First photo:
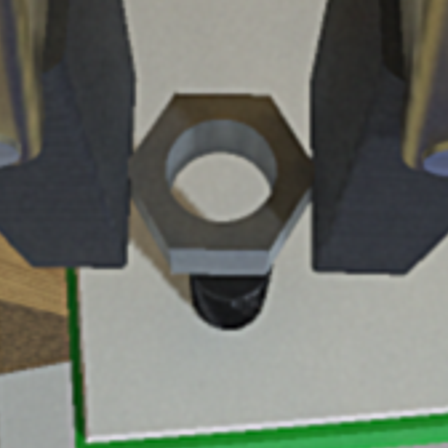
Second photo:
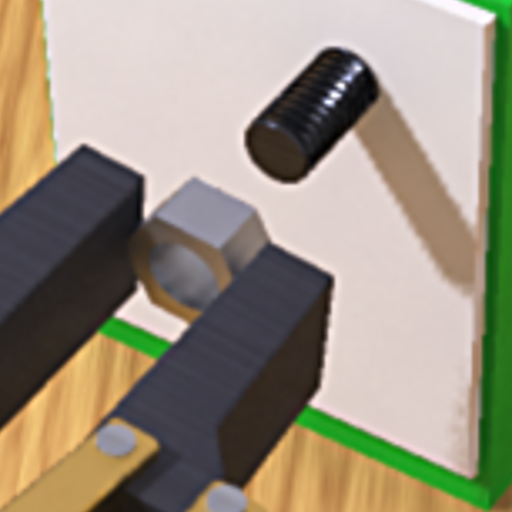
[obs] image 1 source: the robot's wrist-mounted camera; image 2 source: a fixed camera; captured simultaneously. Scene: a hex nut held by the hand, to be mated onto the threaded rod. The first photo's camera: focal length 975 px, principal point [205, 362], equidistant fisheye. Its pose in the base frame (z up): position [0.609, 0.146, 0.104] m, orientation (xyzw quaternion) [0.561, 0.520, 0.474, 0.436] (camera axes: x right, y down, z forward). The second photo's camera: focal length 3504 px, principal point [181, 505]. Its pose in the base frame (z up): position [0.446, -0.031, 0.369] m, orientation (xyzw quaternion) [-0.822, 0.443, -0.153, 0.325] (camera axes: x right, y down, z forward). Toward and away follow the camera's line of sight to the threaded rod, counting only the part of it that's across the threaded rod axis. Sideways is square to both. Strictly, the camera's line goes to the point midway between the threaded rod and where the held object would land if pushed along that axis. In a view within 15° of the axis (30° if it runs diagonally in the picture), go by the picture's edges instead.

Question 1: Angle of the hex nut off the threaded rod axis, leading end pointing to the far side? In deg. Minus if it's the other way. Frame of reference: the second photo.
0
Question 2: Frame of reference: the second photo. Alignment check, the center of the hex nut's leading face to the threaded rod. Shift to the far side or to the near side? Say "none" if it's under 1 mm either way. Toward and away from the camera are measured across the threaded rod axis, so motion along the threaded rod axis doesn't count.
near side
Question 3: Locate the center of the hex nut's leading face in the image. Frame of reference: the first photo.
[220, 199]
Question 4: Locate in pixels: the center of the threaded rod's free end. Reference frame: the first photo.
[230, 260]
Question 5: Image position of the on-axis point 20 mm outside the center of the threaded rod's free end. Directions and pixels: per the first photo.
[234, 203]
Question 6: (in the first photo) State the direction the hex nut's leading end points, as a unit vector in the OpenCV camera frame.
[0.01, 0.18, 0.98]
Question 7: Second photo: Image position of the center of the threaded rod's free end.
[274, 154]
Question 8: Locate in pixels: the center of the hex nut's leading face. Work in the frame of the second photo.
[222, 235]
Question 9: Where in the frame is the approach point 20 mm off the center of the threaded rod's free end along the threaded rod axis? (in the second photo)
[184, 248]
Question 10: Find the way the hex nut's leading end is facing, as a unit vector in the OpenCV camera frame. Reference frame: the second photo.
[0.56, -0.63, 0.53]
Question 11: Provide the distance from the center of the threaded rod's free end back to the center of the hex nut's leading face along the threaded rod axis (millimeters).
13 mm
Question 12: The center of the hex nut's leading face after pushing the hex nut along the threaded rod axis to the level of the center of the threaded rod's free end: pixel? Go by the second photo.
[281, 173]
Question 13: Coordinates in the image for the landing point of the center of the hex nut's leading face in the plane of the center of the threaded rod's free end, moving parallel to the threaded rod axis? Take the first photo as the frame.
[220, 237]
